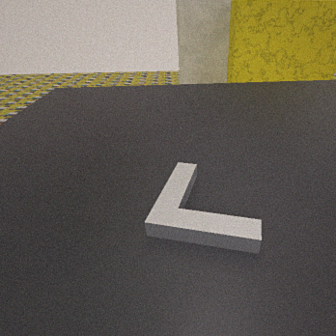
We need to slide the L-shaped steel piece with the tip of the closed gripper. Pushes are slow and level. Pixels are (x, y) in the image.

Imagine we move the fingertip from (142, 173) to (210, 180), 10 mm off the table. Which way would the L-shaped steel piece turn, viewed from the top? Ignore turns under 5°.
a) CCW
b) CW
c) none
b
